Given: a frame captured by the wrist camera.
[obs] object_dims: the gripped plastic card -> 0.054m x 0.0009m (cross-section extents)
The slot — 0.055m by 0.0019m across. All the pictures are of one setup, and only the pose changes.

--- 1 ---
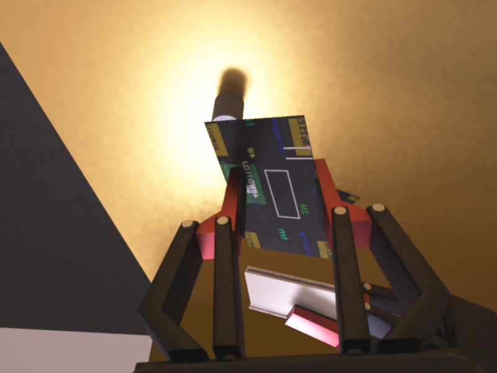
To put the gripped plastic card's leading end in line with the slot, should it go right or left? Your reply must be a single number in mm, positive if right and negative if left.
-1.0
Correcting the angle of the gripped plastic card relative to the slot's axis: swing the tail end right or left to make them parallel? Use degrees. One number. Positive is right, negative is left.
8
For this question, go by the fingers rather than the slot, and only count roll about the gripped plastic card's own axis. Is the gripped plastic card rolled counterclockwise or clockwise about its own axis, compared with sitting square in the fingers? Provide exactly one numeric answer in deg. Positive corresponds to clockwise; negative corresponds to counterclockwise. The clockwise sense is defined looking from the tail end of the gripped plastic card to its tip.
26
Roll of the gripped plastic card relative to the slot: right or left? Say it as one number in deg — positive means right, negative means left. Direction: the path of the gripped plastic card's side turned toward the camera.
-5

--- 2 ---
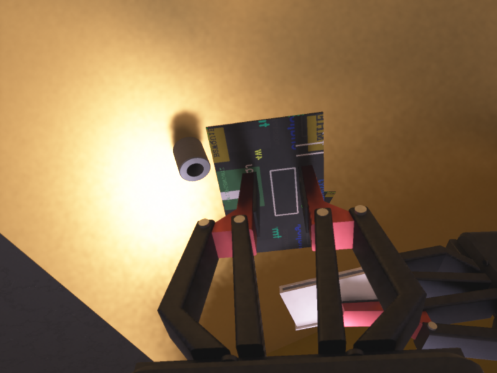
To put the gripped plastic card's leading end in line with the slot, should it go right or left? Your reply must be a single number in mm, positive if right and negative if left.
18.9
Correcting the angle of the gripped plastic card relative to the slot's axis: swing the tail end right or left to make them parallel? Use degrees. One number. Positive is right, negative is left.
-14
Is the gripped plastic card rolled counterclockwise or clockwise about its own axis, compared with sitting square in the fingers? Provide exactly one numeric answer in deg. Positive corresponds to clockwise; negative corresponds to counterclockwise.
-2
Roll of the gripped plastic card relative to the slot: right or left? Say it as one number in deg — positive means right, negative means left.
2

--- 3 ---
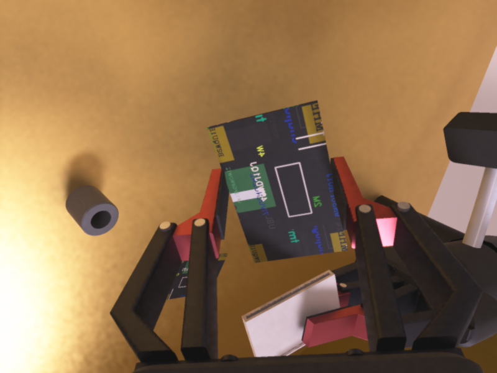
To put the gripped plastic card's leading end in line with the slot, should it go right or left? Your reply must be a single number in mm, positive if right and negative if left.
-10.3
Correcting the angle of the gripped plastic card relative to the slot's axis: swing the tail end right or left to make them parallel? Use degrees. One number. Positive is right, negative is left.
3
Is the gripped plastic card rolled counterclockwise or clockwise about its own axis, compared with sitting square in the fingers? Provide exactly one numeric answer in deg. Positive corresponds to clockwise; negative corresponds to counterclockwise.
6
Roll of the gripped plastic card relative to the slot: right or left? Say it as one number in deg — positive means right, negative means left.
-34

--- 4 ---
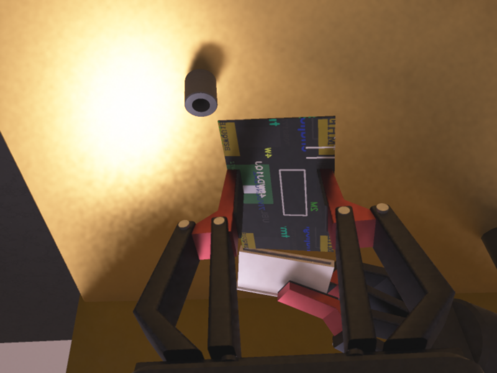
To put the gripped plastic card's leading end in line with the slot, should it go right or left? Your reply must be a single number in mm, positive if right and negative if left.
0.2
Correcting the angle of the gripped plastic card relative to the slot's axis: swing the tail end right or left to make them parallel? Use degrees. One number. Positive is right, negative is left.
10
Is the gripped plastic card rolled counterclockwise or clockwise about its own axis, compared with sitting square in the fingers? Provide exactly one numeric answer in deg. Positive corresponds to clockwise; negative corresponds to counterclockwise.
9
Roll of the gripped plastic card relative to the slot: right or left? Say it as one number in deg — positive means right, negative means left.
0

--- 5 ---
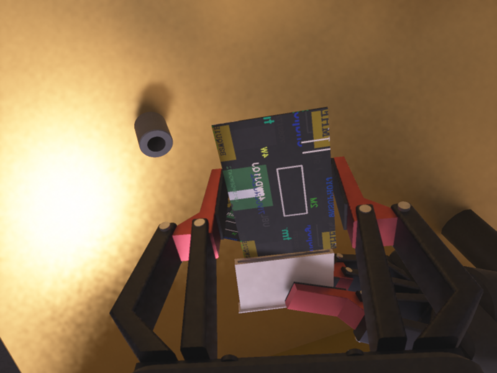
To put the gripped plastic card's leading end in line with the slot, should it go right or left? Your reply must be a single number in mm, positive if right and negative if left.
-3.5
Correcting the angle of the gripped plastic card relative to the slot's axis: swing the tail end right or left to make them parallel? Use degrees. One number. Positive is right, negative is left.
5
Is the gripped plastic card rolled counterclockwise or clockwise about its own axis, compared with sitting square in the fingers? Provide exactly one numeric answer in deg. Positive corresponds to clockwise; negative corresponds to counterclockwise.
0
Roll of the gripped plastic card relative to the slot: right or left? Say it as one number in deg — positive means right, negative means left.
-6

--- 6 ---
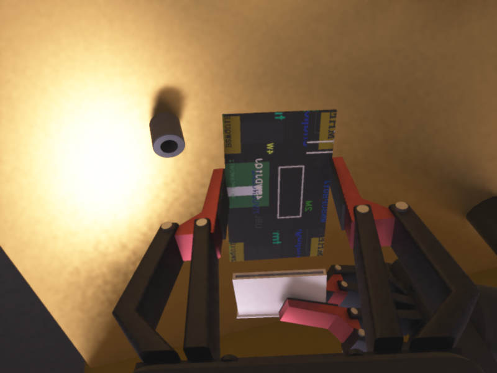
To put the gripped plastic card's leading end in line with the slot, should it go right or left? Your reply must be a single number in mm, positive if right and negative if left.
0.7
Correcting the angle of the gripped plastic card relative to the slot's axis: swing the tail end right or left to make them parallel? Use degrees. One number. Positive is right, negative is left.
-5
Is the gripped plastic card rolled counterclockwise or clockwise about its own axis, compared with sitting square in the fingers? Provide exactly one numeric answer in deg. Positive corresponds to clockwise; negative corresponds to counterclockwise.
-7
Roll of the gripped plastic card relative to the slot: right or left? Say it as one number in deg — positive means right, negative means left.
7
